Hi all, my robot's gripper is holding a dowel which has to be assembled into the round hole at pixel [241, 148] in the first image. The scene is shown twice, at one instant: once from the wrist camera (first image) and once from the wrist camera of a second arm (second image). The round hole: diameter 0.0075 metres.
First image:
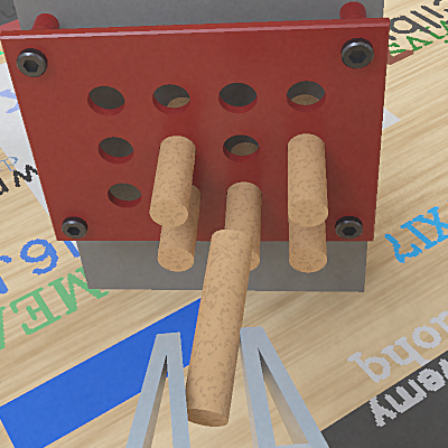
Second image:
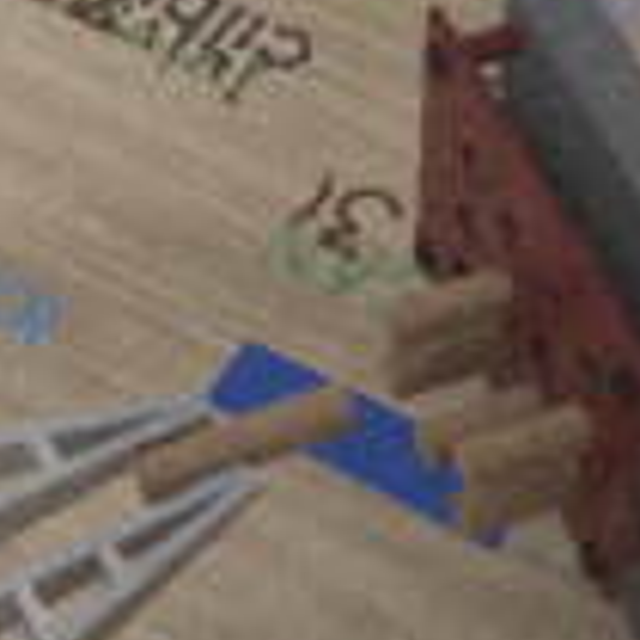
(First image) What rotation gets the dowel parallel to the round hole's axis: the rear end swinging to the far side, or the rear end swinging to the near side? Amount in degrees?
near side, 13°
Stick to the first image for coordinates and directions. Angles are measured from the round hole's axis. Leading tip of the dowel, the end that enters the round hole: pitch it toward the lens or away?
Away
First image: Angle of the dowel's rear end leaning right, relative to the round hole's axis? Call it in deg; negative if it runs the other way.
-5
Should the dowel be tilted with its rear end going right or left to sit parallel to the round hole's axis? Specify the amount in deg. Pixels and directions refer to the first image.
right, 5°
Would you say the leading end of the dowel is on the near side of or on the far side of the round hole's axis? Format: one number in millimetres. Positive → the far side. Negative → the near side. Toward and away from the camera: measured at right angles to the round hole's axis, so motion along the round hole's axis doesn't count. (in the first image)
-4.8
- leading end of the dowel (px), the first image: (232, 240)
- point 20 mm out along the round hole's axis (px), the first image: (237, 220)
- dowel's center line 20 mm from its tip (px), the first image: (215, 349)
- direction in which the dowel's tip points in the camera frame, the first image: [0.18, -0.80, 0.57]
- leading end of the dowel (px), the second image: (352, 402)
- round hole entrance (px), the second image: (542, 357)
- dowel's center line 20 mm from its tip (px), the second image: (215, 453)
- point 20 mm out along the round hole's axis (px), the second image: (414, 401)
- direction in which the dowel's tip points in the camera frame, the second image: [0.94, -0.34, 0.04]
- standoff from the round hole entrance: 29.5 mm
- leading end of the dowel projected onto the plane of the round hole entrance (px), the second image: (544, 336)
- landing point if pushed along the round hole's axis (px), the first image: (239, 130)
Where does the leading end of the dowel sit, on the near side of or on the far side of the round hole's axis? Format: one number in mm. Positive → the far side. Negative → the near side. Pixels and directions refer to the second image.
-4.1
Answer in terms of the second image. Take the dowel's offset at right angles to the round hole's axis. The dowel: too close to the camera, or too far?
Too close
